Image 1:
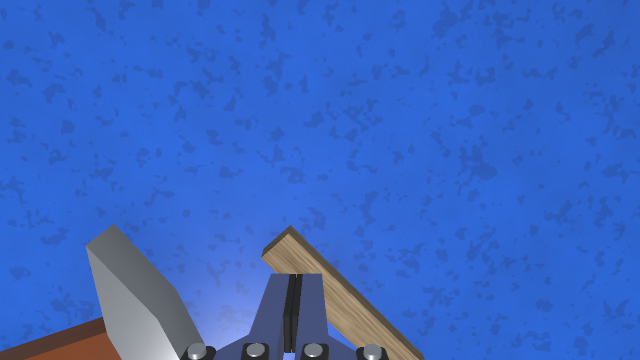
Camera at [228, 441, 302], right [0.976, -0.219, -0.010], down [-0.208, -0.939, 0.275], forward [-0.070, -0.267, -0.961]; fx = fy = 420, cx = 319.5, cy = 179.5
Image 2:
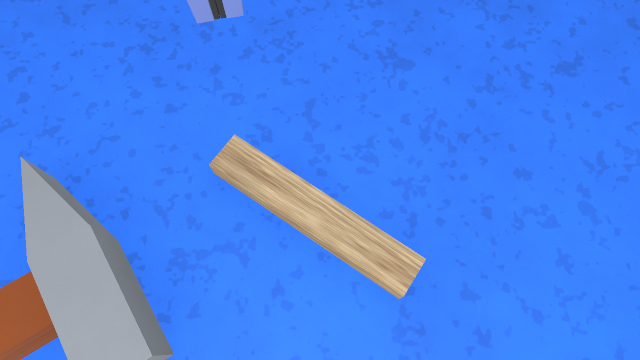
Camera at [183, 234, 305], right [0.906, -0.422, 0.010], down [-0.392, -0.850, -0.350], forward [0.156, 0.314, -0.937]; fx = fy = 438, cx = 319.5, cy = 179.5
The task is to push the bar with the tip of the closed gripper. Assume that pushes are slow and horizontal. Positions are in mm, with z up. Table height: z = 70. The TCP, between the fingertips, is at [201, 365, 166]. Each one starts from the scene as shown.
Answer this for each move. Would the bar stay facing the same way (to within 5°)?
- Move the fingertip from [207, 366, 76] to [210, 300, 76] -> No.
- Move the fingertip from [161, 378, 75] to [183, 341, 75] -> Yes.
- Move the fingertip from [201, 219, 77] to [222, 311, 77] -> No.
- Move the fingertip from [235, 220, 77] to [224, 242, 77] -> Yes.
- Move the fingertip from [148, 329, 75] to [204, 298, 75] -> No.
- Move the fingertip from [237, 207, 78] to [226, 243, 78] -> Yes.
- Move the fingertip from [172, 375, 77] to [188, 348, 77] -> Yes.
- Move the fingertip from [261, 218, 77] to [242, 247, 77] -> Yes.
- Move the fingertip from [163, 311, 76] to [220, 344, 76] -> No.
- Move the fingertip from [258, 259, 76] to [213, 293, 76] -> No.
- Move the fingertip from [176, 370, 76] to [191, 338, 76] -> Yes.
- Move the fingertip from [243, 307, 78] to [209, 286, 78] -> No.
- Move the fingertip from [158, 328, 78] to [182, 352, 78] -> No.
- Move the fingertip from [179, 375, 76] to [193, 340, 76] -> Yes.
